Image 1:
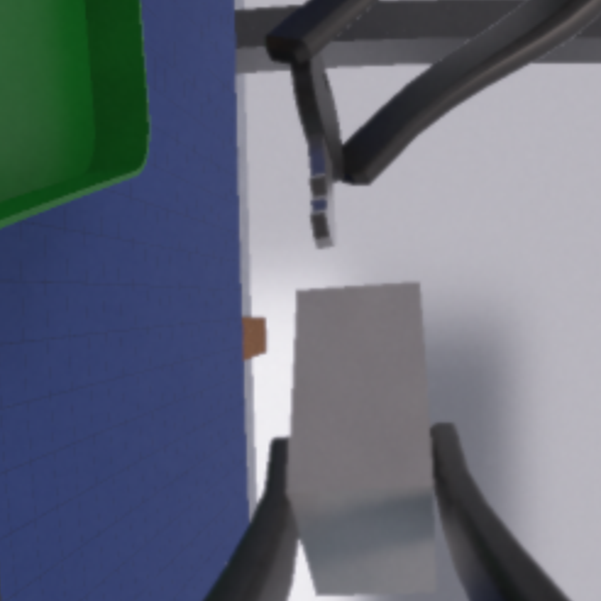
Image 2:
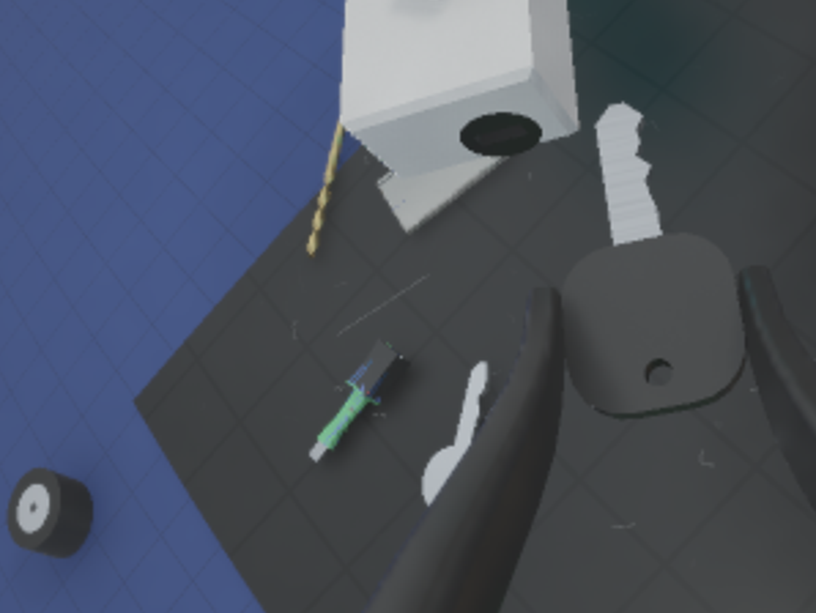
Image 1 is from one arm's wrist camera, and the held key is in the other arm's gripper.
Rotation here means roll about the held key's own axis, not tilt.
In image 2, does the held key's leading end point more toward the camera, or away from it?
away
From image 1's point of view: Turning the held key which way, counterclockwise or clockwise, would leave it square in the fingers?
counterclockwise
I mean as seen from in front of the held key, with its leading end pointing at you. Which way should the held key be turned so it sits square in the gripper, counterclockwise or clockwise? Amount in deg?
7° counterclockwise
